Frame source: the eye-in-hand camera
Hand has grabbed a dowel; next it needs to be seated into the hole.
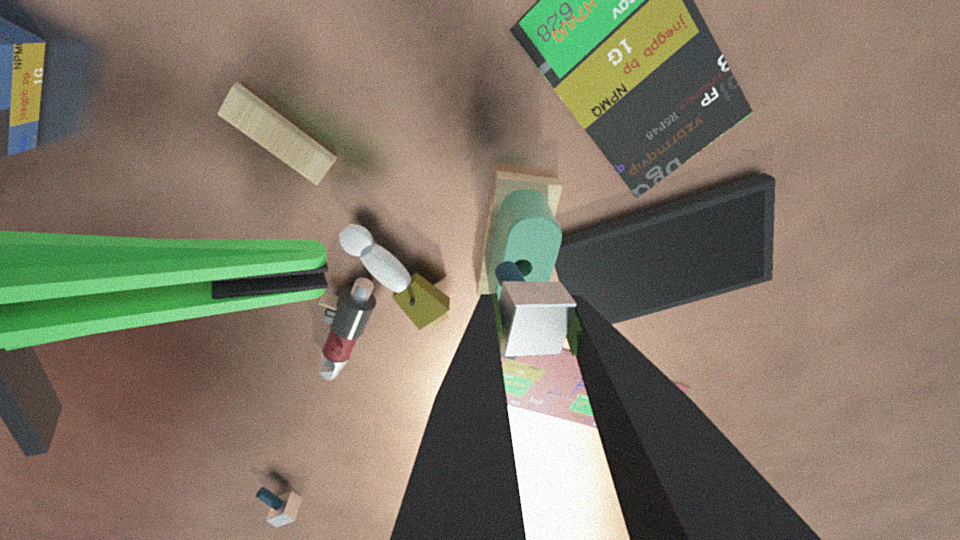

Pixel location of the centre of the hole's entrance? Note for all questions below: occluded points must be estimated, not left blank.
[522, 268]
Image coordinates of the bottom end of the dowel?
[506, 271]
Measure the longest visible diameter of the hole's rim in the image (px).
21
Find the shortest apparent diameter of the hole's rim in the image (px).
17
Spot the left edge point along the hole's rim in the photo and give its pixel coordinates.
[511, 270]
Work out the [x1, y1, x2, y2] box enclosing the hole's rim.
[511, 259, 532, 277]
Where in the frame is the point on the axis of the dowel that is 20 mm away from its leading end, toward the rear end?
[523, 301]
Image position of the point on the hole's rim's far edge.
[523, 276]
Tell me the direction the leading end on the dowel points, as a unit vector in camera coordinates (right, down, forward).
[-0.21, -0.52, 0.83]
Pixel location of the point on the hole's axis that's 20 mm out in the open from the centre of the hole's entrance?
[528, 292]
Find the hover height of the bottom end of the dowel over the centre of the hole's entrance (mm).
30.1
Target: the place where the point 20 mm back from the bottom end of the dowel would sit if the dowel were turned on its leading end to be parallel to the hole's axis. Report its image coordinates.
[511, 302]
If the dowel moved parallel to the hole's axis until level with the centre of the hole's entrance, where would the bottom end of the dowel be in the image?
[499, 235]
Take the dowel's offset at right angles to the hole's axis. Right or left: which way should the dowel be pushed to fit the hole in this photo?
It should be pushed to the right.
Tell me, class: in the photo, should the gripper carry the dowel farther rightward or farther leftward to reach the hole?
It should carry it farther rightward.
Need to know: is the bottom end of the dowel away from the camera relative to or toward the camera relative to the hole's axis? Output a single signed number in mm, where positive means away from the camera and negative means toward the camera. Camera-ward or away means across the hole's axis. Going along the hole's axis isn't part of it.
-19.0
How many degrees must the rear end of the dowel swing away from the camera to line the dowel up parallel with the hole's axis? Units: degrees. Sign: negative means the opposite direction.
-3
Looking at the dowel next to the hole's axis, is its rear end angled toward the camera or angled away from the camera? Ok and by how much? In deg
3° away
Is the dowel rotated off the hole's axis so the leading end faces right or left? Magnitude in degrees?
11° left
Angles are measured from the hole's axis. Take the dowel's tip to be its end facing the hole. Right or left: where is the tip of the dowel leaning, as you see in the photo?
left
